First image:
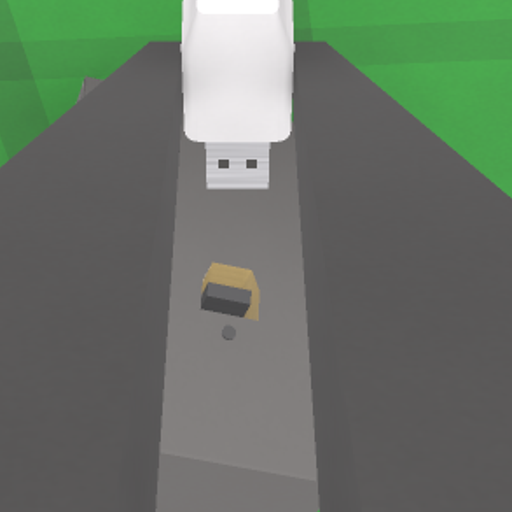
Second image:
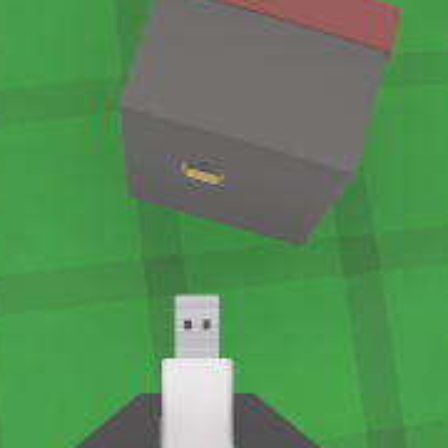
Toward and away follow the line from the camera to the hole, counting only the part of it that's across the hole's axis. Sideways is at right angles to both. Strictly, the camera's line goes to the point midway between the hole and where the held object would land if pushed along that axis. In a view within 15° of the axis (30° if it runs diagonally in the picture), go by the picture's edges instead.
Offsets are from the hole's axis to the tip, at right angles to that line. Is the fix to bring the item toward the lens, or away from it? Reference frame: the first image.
Toward the lens, 1.9 mm.
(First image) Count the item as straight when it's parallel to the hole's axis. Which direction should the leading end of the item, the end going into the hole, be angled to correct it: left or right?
left
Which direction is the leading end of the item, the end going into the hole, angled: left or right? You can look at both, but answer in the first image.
right
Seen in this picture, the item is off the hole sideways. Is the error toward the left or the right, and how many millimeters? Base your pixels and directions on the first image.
Toward the left, 6.8 mm
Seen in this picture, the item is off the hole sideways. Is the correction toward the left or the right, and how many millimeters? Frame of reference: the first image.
Toward the right, 6.8 mm
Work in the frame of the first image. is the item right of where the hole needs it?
no
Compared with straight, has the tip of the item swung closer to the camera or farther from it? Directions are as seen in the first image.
farther
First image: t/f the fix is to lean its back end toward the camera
false
